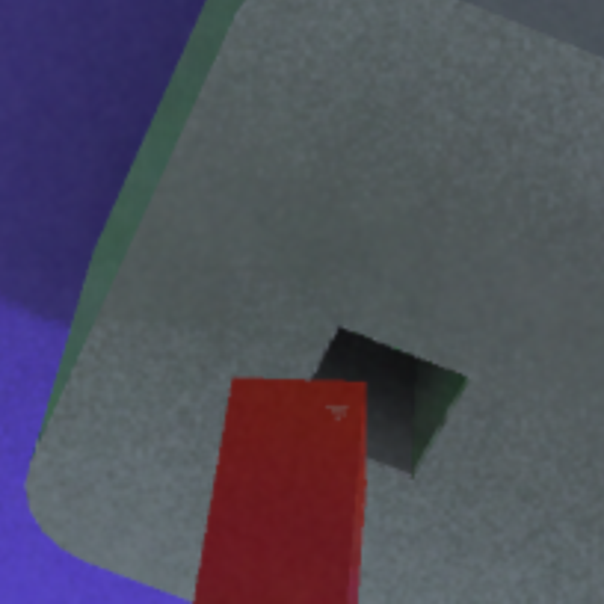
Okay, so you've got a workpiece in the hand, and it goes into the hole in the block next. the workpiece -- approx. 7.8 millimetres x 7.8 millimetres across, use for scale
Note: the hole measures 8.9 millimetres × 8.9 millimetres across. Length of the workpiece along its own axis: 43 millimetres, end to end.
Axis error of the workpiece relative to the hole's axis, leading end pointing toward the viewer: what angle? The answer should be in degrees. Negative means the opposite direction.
1

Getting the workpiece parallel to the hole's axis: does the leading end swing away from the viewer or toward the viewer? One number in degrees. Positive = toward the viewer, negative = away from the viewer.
-1

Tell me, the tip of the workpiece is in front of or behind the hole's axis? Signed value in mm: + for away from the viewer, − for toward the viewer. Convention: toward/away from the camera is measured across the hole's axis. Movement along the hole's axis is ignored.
-5

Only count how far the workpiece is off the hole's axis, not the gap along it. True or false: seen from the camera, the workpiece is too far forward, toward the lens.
True

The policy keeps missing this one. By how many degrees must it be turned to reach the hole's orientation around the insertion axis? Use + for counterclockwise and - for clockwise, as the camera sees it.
-24°

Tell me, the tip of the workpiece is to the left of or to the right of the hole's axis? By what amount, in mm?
left, 4 mm

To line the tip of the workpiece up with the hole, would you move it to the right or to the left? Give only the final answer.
right

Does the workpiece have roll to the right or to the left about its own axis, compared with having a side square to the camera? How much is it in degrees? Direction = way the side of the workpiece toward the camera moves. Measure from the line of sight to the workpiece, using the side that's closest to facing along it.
left, 7 deg
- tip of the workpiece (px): (300, 432)
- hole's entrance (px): (375, 403)
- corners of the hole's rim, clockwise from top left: (339, 328), (467, 378), (410, 476), (286, 428)
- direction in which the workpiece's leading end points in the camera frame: [0.09, -0.43, 0.90]
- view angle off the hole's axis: 39 deg
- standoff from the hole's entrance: 10 mm
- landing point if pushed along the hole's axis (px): (312, 329)
